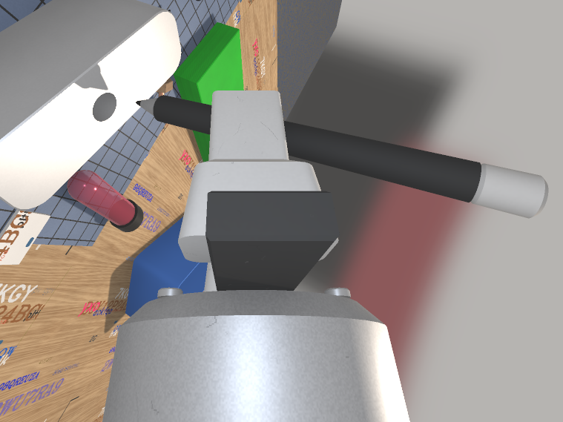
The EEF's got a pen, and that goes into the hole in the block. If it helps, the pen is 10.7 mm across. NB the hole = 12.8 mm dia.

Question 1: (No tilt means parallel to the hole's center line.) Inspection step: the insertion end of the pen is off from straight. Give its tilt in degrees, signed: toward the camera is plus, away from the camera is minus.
-8°
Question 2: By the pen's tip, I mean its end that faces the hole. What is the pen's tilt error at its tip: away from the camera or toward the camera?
The tip is off by 8° away from the camera.
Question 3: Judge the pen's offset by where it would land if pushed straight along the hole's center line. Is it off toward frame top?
Yes
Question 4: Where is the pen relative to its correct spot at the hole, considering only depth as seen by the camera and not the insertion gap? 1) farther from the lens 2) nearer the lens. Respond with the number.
1
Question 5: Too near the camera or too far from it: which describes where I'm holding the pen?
Too far from it.
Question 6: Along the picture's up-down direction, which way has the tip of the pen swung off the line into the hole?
Downward
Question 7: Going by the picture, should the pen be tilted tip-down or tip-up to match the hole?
tip-up
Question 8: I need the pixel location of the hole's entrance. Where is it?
[105, 107]
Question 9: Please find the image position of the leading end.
[136, 102]
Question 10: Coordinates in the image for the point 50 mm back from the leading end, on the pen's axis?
[243, 127]
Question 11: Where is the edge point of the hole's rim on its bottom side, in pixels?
[98, 121]
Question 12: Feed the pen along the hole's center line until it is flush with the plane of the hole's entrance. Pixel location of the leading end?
[118, 94]
